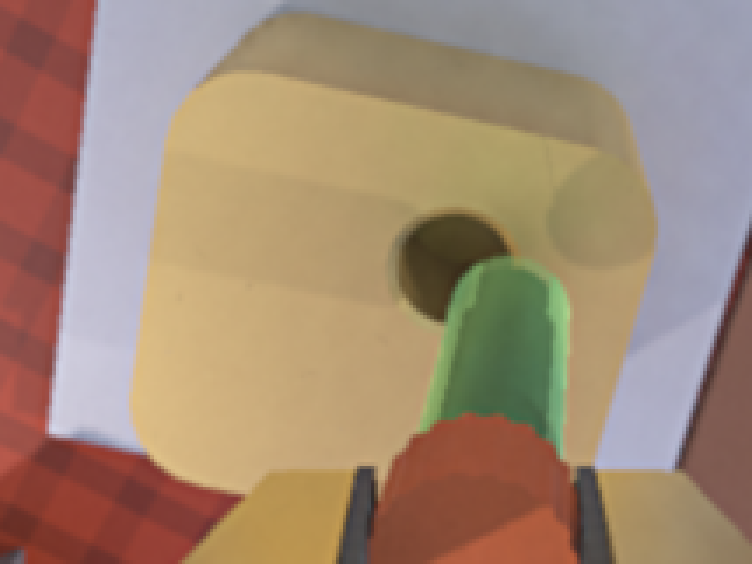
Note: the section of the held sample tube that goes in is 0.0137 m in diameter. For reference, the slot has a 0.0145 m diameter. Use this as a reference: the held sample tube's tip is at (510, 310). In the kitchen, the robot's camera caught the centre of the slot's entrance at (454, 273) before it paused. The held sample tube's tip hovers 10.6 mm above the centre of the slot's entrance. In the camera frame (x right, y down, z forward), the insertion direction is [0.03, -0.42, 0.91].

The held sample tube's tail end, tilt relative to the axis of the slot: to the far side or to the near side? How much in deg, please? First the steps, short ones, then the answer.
Leading end at (510, 310)
50 mm back along its center line: (479, 511)
If it were straight, that would be at (507, 511)
The difference has a component of 2.3 px to the far side
At about 10.37 px/mm, that's 2.3 / 10.37 = 0.2 mm
Its tail end leans asin(0.2 / 50) = 0° that way
Final answer: 0°
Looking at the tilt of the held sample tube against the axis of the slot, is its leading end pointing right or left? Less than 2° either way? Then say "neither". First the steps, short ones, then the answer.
Leading end at (510, 310)
50 mm back along its center line: (479, 511)
If it were straight, that would be at (507, 511)
The difference has a component of 27.8 px left
At about 11.68 px/mm, that's 27.8 / 11.68 = 2.4 mm
Its tail end leans asin(2.4 / 50) = 3° that way, so its leading end points right
Final answer: Right
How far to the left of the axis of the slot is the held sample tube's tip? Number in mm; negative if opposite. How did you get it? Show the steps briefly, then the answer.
Leading end at (510, 310), slot at (454, 273)
Gap along the axis ≈ 10.6 mm
Pushed straight in, it lands at (511, 280)
Its miss has a component of 56.8 px right
Scale that way ≈ 8.17 px/mm
Offset = 56.8 / 8.17 = 7.0 mm
Final answer: -7.0
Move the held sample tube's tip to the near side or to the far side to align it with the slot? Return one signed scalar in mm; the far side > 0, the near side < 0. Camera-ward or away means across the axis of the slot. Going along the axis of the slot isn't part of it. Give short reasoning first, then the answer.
Leading end at (510, 310), slot at (454, 273)
Gap along the axis ≈ 10.6 mm
Pushed straight in, it lands at (511, 280)
Its miss has a component of 2.9 px to the far side
Scale that way ≈ 7.78 px/mm
Offset = 2.9 / 7.78 = 0.4 mm
Final answer: -0.4
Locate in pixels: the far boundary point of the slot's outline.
(451, 328)
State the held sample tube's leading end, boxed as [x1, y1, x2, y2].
[458, 259, 563, 359]
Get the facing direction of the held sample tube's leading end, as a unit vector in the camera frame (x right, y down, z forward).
[0.07, -0.42, 0.91]
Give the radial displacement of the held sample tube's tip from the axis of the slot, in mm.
7.0 mm
